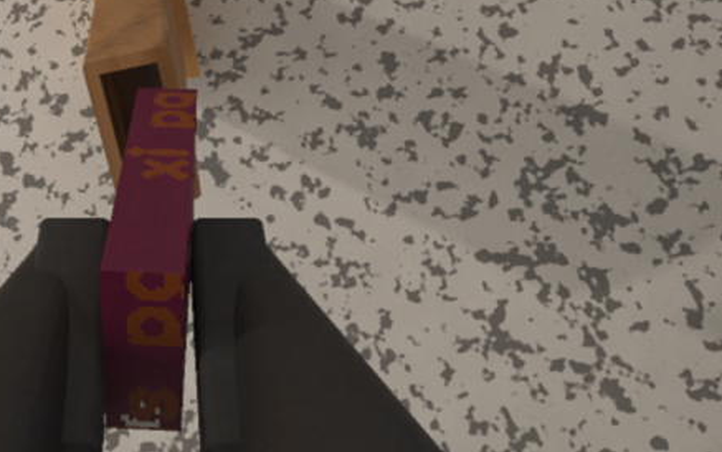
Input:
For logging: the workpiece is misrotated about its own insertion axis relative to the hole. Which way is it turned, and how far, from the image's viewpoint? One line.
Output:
clockwise 12 degrees
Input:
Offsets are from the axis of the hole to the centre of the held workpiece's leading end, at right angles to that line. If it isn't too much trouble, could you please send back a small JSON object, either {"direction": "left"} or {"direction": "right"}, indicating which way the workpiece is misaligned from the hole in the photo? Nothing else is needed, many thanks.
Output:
{"direction": "right"}
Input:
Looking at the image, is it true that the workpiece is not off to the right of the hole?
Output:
No
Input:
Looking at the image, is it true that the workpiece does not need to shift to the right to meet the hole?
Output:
Yes
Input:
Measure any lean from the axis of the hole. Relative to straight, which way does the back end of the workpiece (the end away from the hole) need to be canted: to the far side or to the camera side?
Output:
Camera side
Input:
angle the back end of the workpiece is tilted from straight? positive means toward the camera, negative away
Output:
-3°
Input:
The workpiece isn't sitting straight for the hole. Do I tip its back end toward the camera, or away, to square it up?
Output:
Toward
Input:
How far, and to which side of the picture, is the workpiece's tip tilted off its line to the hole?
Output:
5° to the right
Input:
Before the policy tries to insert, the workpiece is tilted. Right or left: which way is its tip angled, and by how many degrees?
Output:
Right, 5 degrees
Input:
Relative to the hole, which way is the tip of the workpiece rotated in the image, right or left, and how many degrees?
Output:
Right, 5 degrees
